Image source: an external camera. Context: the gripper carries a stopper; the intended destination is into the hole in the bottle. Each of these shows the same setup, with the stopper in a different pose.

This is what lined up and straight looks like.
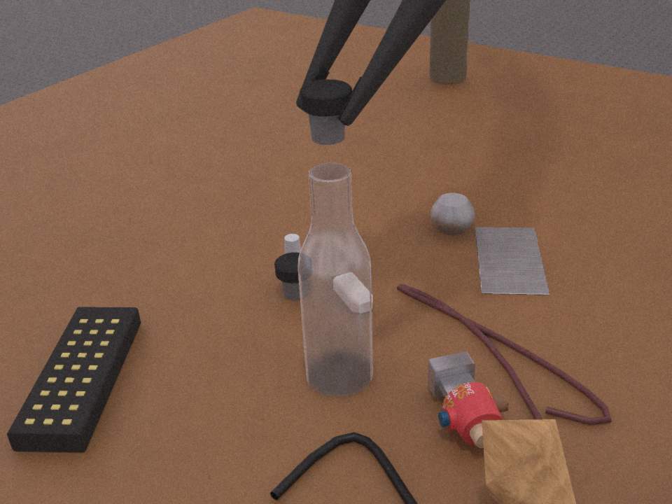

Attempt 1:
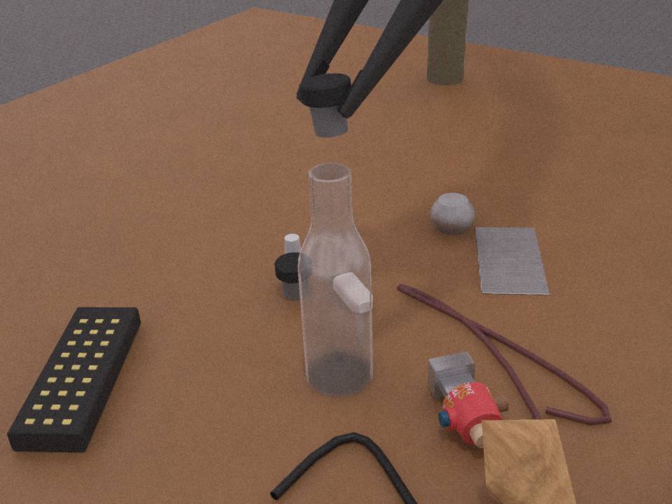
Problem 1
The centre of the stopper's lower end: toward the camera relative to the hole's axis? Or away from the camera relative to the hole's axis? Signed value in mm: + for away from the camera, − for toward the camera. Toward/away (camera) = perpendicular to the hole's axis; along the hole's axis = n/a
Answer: +2.0
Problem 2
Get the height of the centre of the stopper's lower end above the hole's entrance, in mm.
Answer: 22.7 mm

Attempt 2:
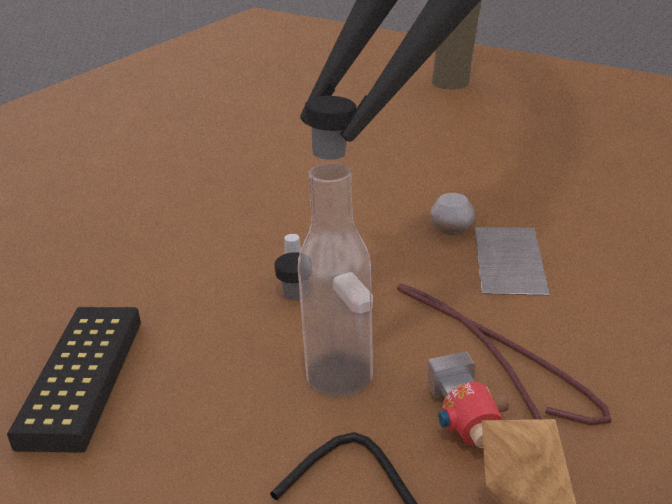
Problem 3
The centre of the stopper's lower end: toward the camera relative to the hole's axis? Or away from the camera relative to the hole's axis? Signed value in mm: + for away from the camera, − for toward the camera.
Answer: 0.0
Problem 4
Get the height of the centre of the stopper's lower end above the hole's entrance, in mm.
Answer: 11.0 mm

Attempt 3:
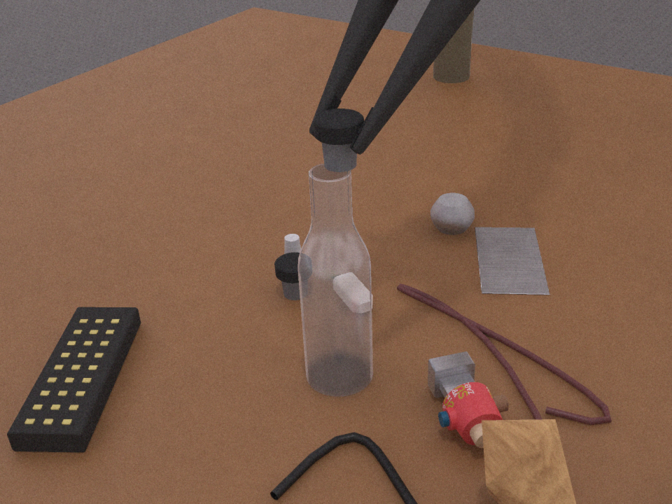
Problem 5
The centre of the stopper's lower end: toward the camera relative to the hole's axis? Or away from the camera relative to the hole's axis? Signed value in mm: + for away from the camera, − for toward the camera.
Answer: +4.5
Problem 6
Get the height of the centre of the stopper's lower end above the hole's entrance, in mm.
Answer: 1.5 mm

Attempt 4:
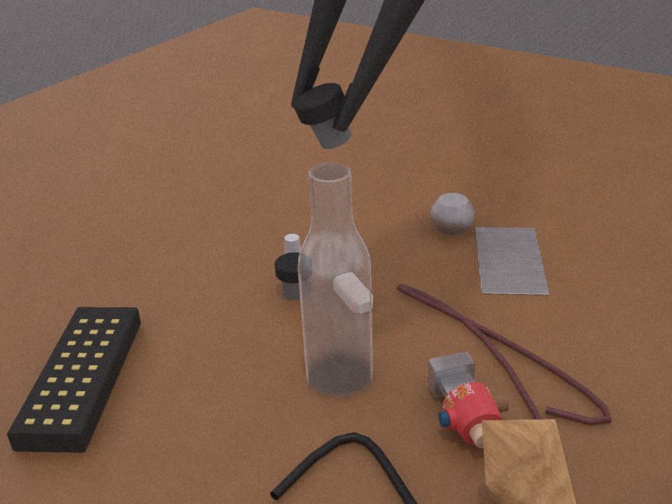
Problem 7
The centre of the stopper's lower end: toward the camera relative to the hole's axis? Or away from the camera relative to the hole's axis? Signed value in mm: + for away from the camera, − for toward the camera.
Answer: +6.7
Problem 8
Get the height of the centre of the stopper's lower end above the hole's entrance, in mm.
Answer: 15.5 mm

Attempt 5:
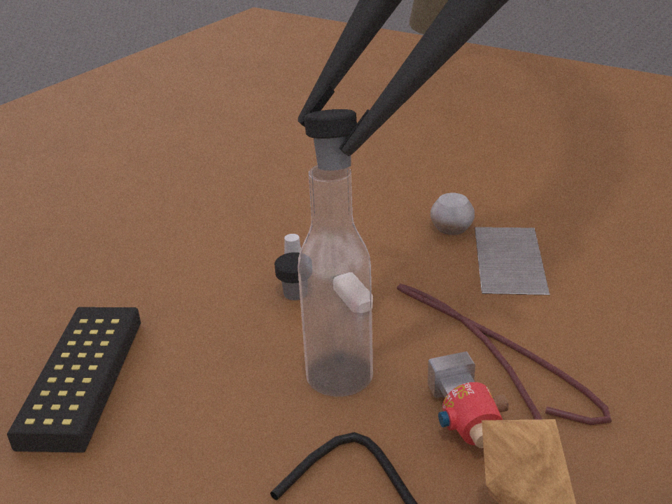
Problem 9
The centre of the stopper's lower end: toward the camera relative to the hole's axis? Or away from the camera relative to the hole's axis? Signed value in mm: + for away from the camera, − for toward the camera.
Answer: -11.5
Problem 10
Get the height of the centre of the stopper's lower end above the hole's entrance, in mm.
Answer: 8.7 mm

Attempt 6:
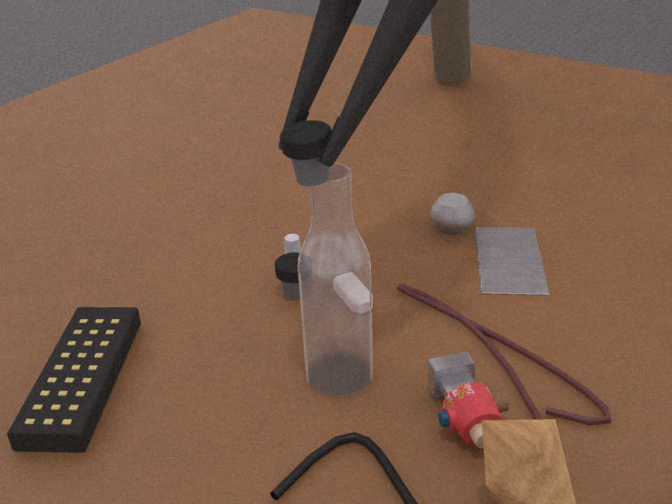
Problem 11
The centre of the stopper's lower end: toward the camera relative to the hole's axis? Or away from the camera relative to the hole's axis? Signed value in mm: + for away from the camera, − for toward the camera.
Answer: -8.6
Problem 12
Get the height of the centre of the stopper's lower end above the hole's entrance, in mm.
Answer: 1.0 mm

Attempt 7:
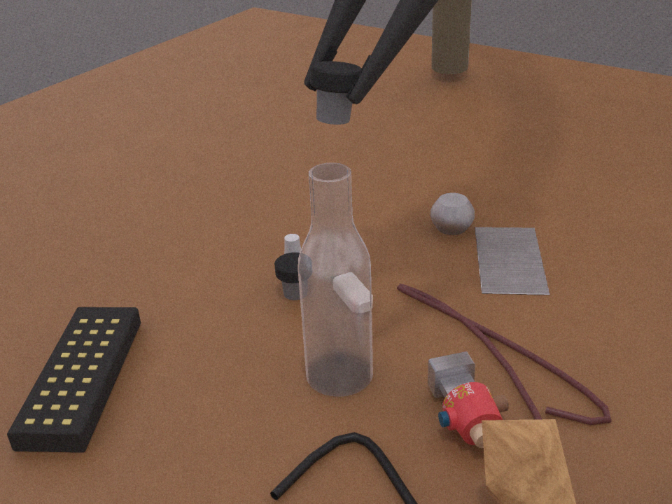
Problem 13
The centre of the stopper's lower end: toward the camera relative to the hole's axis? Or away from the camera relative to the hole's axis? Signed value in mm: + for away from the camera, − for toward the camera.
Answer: +2.5
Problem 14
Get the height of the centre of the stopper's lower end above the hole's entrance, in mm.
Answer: 29.3 mm
